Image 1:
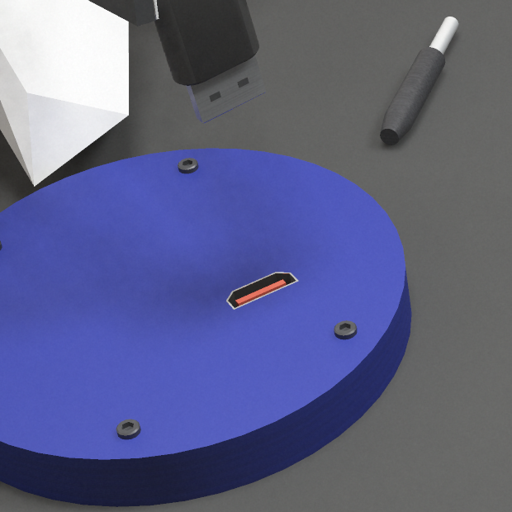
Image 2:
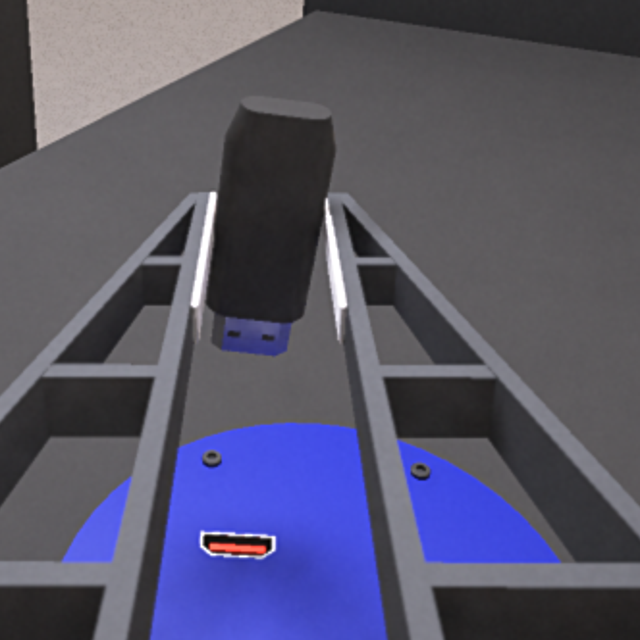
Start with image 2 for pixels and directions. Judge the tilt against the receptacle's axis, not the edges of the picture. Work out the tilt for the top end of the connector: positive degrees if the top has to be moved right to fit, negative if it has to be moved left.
-5°
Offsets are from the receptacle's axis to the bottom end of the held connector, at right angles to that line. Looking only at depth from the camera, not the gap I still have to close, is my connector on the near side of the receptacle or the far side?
It's on the far side.
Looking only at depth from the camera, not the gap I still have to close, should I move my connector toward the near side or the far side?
Toward the near side.
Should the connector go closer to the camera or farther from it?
Closer
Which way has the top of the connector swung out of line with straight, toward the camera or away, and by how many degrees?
Toward the camera, 4°
